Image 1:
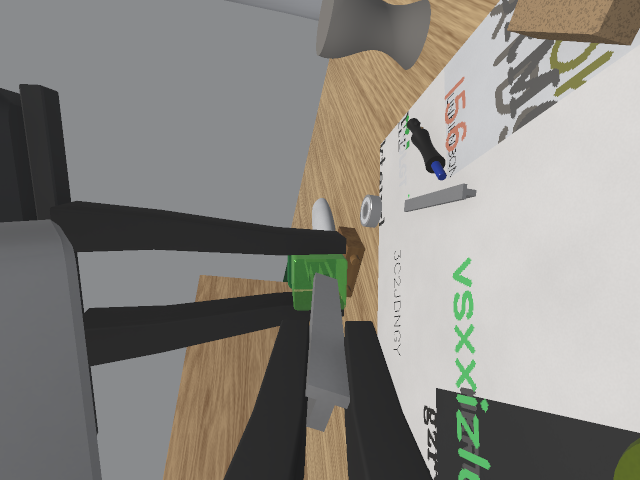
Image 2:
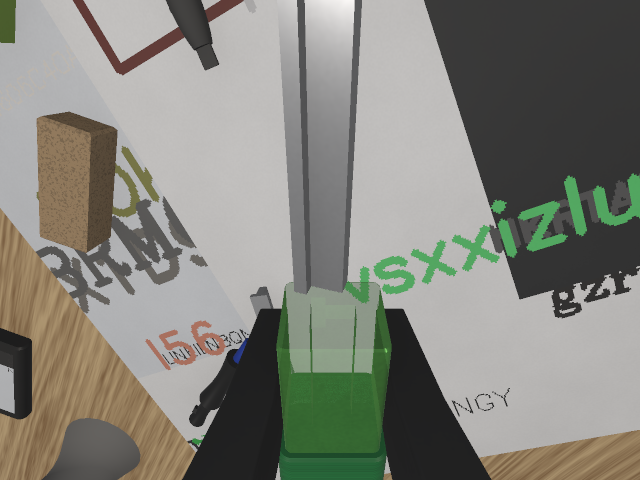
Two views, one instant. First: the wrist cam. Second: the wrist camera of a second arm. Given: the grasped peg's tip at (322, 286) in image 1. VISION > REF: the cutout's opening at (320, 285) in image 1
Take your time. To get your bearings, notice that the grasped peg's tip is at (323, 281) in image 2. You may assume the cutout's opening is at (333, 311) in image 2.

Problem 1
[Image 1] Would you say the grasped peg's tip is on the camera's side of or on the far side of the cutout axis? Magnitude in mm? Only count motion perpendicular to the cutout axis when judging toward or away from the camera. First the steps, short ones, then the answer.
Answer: Image 1: tip at (322, 286), cutout at (320, 285)
Image 2: tip at (323, 281), cutout at (333, 311)
Let g be the gap along the axis, d the offset away from image 1's camera, and s the offset to the right in image 1
s ≈ 0.6 mm
In image 1 it looks 0.5 mm out along the axis: 0.32 g + 0.95 d - 0.01 s = 0.5
In image 2 it looks 4.7 mm out along the axis: 0.76 g + 0.22 d + 0.61 s = 4.7
Solving: g = 6.1 mm, d = -1.5 mm
Answer: Camera's side, 1.5 mm
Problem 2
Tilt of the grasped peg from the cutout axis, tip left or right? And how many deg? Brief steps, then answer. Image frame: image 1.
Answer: Tip at (322, 286)
50 mm back along its center line: (322, 368)
If it were straight, that would be at (349, 367)
The difference has a component of 25.9 px left
At about 5.23 px/mm, that's 25.9 / 5.23 = 5.0 mm
Its rear end leans asin(5.0 / 50) = 6° that way, so its tip points right
Answer: Right, 6°
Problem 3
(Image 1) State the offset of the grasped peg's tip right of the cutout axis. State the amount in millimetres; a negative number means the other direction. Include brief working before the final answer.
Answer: Tip at (322, 286), cutout at (320, 285)
Gap along the axis ≈ 6.2 mm
Pushed straight in, it lands at (320, 280)
Its miss has a component of 1.8 px right
Scale that way ≈ 3.02 px/mm
Offset = 1.8 / 3.02 = 0.6 mm
Answer: 0.6
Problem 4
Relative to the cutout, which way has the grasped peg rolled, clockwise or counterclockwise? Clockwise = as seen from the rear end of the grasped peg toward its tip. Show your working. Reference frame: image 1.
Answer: Across its tip, its midline runs from (311, 282) to (333, 289)
Matched to the cutout, that would run from (311, 286) to (334, 286)
So it's rolled about 18° clockwise
Answer: Clockwise
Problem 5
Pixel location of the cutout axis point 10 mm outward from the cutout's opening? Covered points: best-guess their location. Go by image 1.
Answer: (323, 295)
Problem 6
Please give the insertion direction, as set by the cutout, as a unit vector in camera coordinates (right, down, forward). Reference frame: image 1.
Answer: [-0.11, -0.21, 0.97]
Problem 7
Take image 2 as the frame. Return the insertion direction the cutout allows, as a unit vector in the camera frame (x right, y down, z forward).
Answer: [0.00, 0.85, 0.52]
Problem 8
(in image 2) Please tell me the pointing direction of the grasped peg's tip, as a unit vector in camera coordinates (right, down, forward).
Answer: [0.00, 0.80, 0.61]
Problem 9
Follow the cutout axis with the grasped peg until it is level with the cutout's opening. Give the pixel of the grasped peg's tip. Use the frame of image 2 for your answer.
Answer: (323, 311)
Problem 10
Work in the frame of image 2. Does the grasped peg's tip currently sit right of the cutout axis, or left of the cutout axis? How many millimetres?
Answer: Left, 1.7 mm
